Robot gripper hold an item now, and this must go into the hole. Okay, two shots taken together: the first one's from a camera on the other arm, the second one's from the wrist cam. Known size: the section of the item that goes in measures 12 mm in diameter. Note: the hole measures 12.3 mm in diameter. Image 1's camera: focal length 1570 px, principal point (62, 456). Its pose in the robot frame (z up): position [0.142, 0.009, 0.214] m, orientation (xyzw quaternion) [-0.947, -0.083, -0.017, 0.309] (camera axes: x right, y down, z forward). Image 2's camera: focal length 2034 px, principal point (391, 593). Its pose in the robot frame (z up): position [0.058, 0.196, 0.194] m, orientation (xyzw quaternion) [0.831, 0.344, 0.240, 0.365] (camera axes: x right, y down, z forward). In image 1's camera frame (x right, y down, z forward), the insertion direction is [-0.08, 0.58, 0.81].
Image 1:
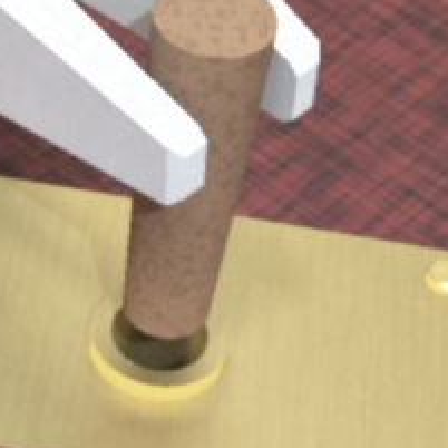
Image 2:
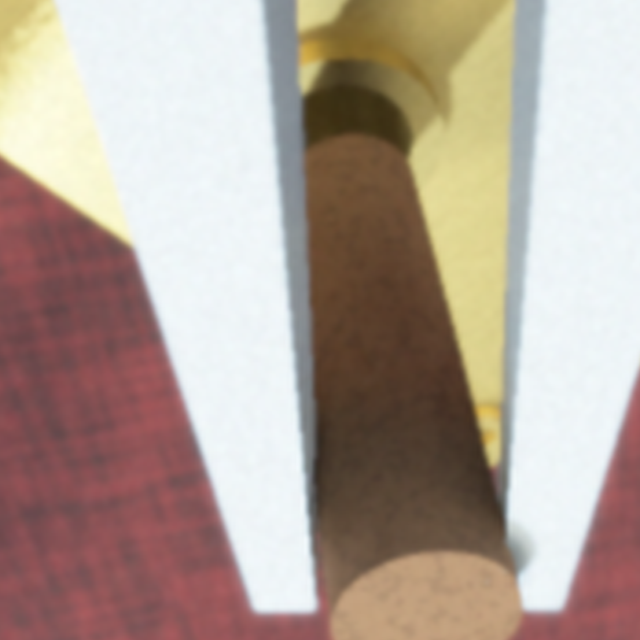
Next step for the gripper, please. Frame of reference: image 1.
It's lined up and straight, so push it straight in.
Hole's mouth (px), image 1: (159, 332)
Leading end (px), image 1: (166, 304)
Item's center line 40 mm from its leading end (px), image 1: (211, 41)
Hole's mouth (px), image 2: (337, 148)
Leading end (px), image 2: (348, 190)
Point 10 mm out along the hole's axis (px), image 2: (355, 231)
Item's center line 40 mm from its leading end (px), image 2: (420, 579)
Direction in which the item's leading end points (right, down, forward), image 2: [-0.13, -0.76, 0.63]
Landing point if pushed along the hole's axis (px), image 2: (339, 148)
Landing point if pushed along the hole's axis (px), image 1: (160, 332)
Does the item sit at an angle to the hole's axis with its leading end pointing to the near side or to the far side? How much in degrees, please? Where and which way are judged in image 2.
Far side, 1 degree
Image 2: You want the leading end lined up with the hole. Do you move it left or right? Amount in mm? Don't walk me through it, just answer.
Left, 0.1 mm
